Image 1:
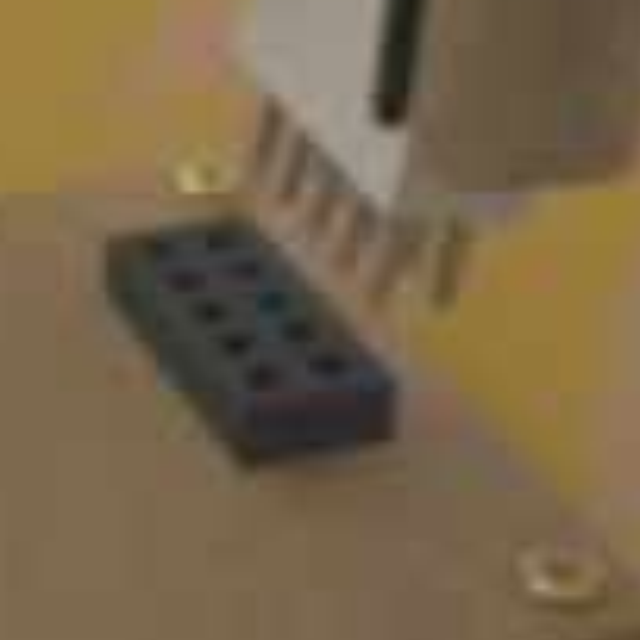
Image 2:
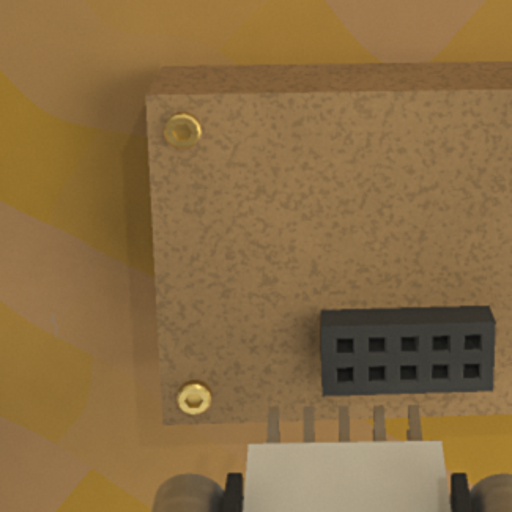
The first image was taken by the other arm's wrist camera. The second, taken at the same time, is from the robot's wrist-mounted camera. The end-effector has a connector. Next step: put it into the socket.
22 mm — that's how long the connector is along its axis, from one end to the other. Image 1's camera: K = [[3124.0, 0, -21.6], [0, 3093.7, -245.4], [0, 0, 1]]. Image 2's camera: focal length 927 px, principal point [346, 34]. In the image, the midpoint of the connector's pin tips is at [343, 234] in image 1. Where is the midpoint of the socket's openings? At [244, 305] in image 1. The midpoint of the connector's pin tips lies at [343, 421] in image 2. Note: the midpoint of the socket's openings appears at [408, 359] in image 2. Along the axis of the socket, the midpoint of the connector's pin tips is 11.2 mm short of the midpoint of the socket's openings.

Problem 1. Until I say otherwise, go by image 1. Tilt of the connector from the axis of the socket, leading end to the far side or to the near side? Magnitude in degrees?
5 deg to the near side

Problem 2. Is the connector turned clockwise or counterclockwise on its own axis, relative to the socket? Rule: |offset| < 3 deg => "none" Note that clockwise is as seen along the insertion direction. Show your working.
Across its leading end, its midline runs from [303, 231] to [383, 236]
Matched to the socket, that would run from [303, 231] to [383, 236]
So it's rolled about 0°
Answer: none

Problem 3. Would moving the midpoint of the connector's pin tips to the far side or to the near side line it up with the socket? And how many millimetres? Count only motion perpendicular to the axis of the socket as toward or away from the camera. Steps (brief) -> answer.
Image 1: leading end at [343, 234], socket at [244, 305]
Image 2: leading end at [343, 421], socket at [408, 359]
Let g be the gap along the axis, d the offset away from image 1's camera, and s the offset to the right in image 1
s ≈ 7.2 mm
In image 1 it looks 5.3 mm out along the axis: 0.87 g + 0.5 d - 0.01 s = 5.3
In image 2 it looks -11.2 mm across the axis (right is positive): 0.81 d - 0.59 s = -11.2
Solving: g = 11.1 mm, d = -8.6 mm
Answer: 8.6 mm to the far side

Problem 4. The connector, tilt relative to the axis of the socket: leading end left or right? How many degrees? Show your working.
Leading end at [343, 234]
10 mm back along its center line: [380, 110]
If it were straight, that would be at [347, 110]
The difference has a component of 33.2 px right
At about 14.16 px/mm, that's 33.2 / 14.16 = 2.3 mm
Its back end leans asin(2.3 / 10) = 13° that way, so its leading end points left
Answer: 13 deg left

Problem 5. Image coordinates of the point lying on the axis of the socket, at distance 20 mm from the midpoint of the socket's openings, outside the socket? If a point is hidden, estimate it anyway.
[248, 69]

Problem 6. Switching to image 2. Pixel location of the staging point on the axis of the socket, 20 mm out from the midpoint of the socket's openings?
[425, 441]

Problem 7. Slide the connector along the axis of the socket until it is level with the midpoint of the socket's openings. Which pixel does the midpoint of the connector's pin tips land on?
[340, 377]

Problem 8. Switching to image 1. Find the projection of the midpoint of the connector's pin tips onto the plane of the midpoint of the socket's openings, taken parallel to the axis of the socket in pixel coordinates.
[339, 367]

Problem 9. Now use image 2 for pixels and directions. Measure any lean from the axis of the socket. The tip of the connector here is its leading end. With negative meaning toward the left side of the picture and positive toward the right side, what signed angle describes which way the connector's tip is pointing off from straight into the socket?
+3°

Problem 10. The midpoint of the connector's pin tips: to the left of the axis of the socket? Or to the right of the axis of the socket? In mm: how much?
11.1 mm left

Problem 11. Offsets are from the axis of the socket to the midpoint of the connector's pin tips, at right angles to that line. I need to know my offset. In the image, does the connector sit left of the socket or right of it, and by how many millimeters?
Left of it, 11.1 mm
